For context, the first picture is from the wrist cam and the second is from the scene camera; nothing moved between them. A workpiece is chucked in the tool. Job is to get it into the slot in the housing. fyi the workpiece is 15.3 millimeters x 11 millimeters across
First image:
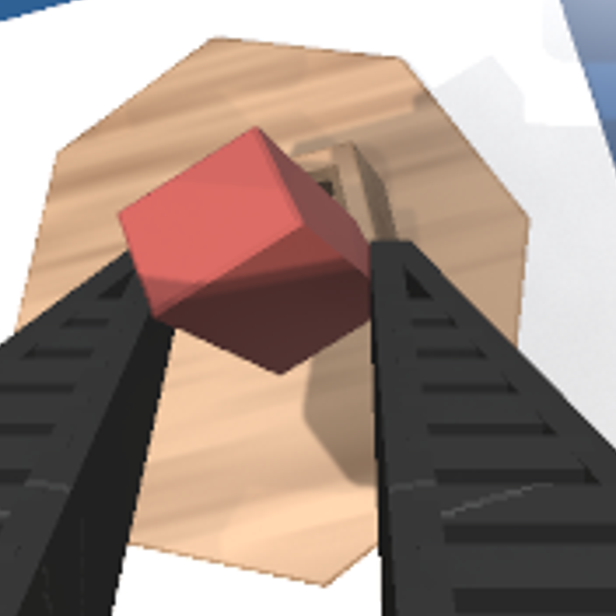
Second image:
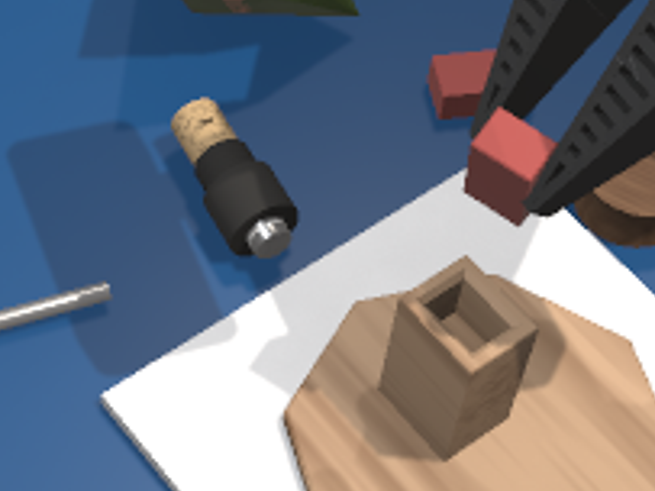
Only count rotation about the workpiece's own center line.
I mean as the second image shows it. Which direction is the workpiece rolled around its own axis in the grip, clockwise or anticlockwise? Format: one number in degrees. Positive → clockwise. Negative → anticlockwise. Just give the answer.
-26
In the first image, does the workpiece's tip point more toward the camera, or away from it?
away
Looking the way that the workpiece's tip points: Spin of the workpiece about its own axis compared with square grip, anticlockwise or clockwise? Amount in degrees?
anticlockwise, 26 degrees
